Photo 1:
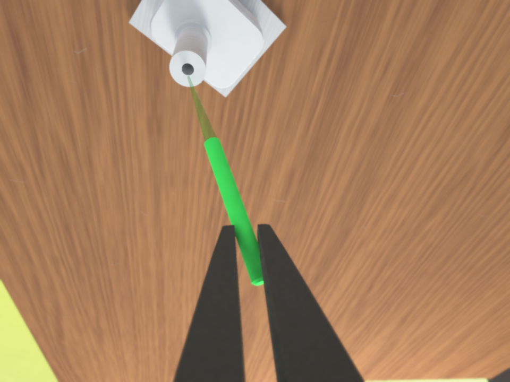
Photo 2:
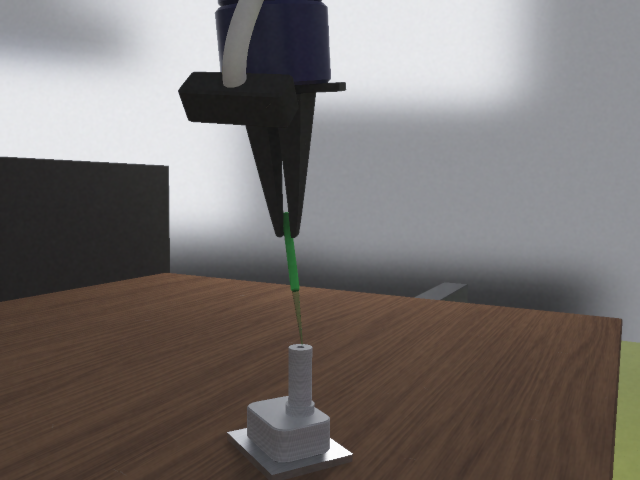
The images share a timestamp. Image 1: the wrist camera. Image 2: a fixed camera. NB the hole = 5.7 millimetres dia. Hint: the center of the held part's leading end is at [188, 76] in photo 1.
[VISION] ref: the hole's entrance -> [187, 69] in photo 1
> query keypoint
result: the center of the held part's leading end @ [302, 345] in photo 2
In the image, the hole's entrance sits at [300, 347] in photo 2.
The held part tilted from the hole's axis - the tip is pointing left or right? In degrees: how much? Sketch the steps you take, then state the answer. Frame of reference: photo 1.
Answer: Tip at [188, 76]
50 mm back along its center line: [217, 159]
If it were straight, that would be at [178, 130]
The difference has a component of 45.9 px right
At about 2.66 px/mm, that's 45.9 / 2.66 = 17.3 mm
Its tail end leans asin(17.3 / 50) = 20° that way, so its tip points left
So: 20° left

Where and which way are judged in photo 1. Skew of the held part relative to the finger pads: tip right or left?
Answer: Left

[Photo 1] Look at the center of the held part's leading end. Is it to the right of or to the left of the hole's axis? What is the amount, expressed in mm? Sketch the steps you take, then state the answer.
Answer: Tip at [188, 76], hole at [187, 69]
Gap along the axis ≈ 0.6 mm
Pushed straight in, it lands at [188, 76]
Its miss has a component of 1.8 px right
Scale that way ≈ 2.19 px/mm
Offset = 1.8 / 2.19 = 0.8 mm
So: 0.8 mm right

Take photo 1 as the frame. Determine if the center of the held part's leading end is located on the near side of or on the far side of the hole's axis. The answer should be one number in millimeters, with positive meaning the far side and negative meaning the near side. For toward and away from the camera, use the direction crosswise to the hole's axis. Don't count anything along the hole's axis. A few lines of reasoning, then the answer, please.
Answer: Photo 1: tip at [188, 76], hole at [187, 69]
Photo 2: tip at [302, 345], hole at [300, 347]
Let g be the gap along the axis, d the offset away from photo 1's camera, and s the offset to the right in photo 1
s ≈ 0.8 mm
In photo 1 it looks 3.1 mm out along the axis: 0.36 g + 0.93 d - 0.01 s = 3.1
In photo 2 it looks 1.4 mm out along the axis: 0.96 g + 0.21 d + 0.16 s = 1.4
Solving: g = 0.6 mm, d = 3.1 mm
So: 3.1

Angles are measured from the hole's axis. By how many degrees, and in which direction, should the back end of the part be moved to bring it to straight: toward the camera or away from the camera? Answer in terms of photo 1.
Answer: 15°, toward the camera
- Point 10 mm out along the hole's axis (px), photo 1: [186, 77]
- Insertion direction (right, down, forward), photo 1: [-0.07, -0.65, 0.75]
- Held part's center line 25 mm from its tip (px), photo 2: [297, 311]
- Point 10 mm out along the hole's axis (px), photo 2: [300, 333]
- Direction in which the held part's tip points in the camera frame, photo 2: [0.13, 0.94, -0.31]
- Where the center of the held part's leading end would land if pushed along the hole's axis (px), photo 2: [302, 346]
